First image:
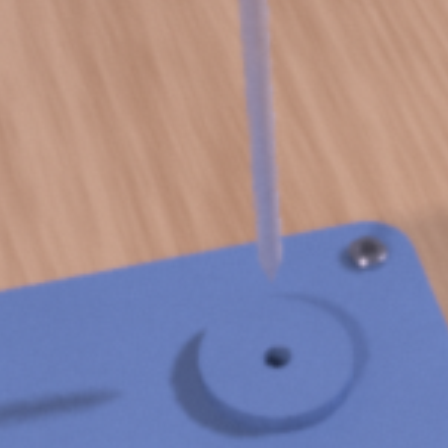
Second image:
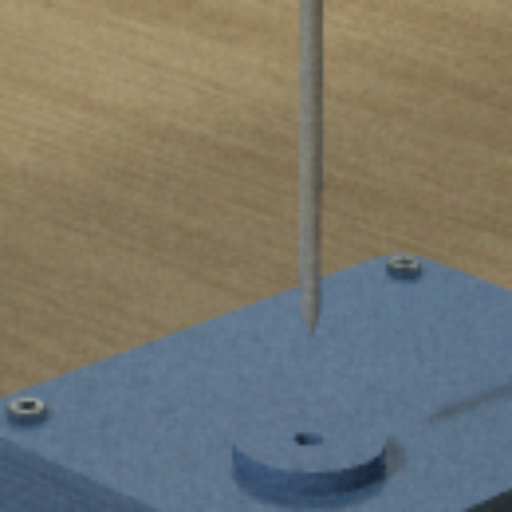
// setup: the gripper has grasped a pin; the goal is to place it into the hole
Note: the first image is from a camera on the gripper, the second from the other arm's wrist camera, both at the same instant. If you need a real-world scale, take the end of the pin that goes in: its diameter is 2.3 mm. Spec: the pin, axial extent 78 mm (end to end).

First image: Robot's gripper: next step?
Swing the pin's back end 2° away from the viewer, pivoting on its tip. Then push it straight in.
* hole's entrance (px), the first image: (276, 355)
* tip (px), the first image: (271, 281)
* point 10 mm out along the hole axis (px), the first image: (272, 289)
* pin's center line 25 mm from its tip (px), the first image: (257, 73)
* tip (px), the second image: (311, 338)
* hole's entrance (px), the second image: (309, 439)
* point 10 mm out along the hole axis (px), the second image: (311, 348)
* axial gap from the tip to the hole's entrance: 11 mm
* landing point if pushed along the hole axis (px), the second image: (309, 438)
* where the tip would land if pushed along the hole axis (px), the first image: (276, 356)
